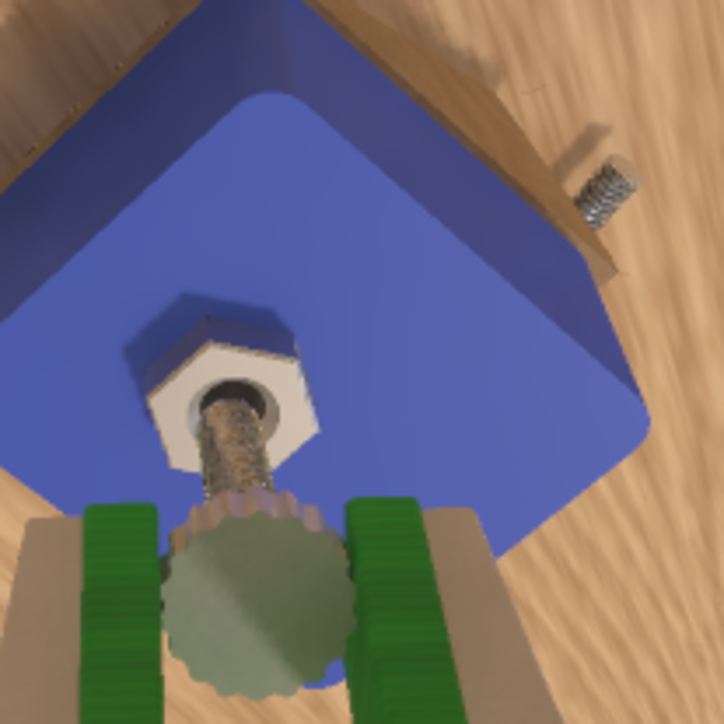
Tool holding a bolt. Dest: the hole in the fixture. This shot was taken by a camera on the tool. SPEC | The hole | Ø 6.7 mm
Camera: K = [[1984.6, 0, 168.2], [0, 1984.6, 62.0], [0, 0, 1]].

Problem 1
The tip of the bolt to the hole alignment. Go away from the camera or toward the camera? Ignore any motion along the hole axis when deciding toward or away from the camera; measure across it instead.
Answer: Away
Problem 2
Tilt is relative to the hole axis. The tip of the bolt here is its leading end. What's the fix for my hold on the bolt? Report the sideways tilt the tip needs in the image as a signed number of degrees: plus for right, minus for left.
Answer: 1.5°
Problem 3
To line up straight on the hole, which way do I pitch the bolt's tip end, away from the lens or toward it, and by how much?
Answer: Toward the lens, 16.4°
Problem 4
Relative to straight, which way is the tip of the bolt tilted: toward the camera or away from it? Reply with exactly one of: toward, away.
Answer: away
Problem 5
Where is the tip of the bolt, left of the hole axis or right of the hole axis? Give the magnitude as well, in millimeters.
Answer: 0.5 mm left
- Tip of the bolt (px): (229, 428)
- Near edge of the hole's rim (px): (230, 388)
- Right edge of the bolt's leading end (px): (260, 425)
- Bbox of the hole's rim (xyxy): [199, 388, 266, 444]
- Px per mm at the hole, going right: 10.0
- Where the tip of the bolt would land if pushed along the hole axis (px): (220, 330)
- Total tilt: 16.5°
